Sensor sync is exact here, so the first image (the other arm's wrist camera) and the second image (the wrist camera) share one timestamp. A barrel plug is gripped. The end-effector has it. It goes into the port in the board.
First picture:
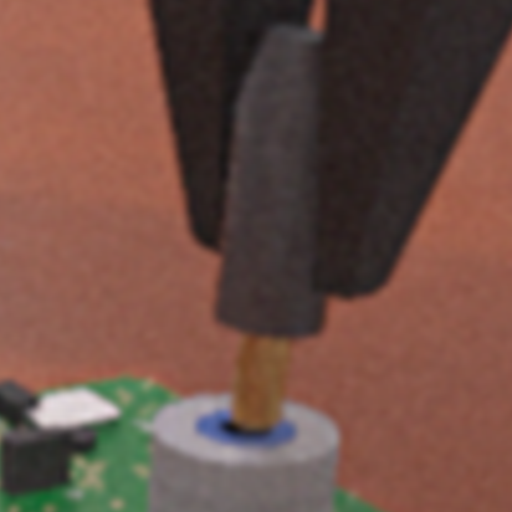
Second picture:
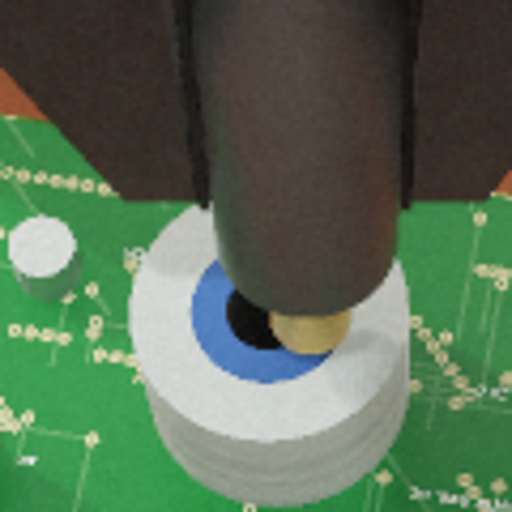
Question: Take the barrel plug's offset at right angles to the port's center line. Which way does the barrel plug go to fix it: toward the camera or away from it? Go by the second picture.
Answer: Away from the camera, 2 mm.
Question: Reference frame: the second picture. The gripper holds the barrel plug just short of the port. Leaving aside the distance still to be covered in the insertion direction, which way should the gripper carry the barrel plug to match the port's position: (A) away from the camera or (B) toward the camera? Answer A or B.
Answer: A
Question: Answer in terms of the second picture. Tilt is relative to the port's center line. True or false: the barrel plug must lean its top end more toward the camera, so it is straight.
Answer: True
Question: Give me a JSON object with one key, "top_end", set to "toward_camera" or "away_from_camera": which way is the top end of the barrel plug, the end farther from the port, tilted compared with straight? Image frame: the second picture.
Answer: {"top_end": "away_from_camera"}
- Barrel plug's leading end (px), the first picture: (255, 424)
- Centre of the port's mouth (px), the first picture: (245, 428)
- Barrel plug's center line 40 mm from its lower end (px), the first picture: (306, 43)
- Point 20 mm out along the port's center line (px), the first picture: (259, 244)
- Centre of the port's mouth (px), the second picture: (269, 310)
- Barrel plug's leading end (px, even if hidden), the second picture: (311, 324)
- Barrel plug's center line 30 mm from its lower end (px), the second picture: (299, 49)
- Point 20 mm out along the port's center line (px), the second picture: (247, 159)
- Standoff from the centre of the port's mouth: 0.2 cm
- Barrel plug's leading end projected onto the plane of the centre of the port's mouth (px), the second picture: (312, 337)
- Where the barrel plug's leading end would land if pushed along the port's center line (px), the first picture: (253, 441)
